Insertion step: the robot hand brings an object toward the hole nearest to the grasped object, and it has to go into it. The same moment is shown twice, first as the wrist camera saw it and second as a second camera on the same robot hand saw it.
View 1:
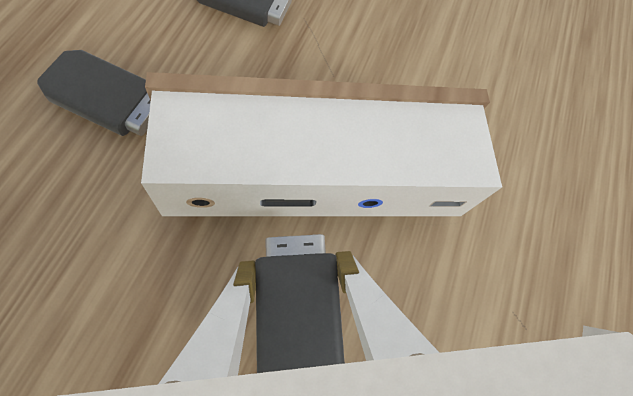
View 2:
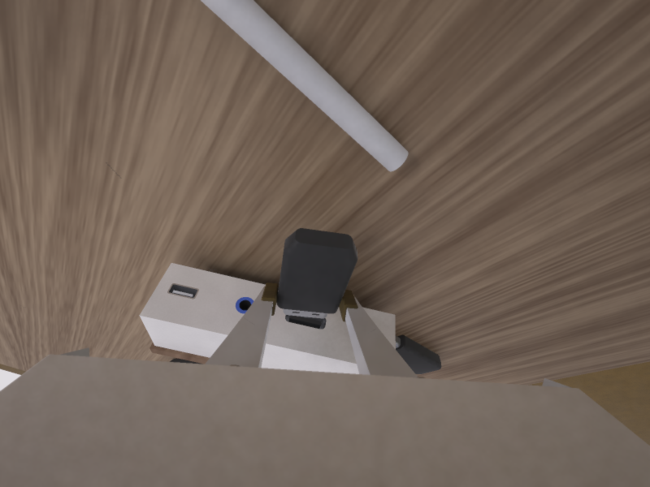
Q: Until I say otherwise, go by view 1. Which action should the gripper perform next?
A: Tilt the object's rear end 2° nearer to the camera, pivoting on its leading end. Roll it 7° clockwise, as seen from its rear end. Move the object 2 mm to the left and 3 mm further from the camera. Then push it straight in.
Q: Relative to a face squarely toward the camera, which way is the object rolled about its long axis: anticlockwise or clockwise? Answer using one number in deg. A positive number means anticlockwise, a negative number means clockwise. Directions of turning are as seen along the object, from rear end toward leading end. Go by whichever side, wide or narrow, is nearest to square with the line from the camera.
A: 1
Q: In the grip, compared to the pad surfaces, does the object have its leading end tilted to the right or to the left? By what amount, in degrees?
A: Right, 2°
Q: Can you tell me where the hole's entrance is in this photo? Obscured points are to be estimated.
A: [288, 203]
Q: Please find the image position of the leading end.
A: [295, 238]
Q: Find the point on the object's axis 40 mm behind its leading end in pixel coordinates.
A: [300, 363]
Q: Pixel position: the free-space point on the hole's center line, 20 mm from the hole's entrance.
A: [289, 257]
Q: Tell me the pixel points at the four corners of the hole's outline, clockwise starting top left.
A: [259, 199], [317, 199], [314, 206], [259, 206]
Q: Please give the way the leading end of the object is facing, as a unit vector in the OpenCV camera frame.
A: [-0.06, -0.94, 0.33]
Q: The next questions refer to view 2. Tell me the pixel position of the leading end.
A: [305, 310]
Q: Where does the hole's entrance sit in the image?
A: [305, 319]
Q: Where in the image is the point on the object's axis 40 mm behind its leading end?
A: [320, 253]
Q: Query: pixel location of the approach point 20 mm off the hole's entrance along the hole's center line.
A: [312, 298]
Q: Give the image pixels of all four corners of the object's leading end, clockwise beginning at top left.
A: [284, 301], [326, 306], [326, 319], [282, 314]
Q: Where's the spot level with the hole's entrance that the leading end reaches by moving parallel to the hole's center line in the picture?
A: [301, 324]
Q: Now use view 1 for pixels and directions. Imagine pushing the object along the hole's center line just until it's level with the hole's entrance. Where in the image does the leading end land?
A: [294, 199]
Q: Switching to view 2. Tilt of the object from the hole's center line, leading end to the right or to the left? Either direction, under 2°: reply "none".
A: none
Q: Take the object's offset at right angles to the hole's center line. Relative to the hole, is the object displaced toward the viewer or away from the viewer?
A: Toward the viewer
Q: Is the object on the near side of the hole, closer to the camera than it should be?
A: Yes
